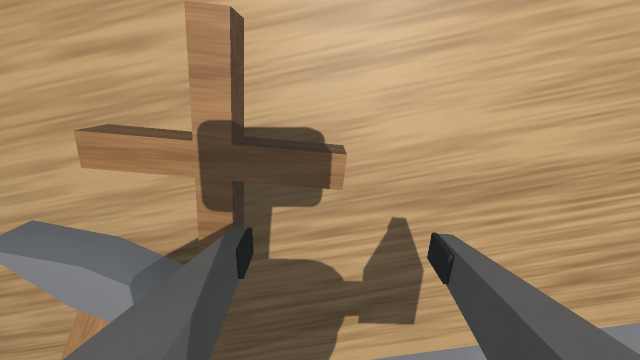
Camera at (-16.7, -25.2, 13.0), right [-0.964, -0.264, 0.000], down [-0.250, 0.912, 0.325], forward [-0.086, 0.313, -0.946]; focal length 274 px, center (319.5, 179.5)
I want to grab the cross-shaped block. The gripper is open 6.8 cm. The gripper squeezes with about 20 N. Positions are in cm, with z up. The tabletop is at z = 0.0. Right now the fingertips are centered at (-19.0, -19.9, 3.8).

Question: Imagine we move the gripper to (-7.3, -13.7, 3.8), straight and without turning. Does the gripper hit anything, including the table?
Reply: No.
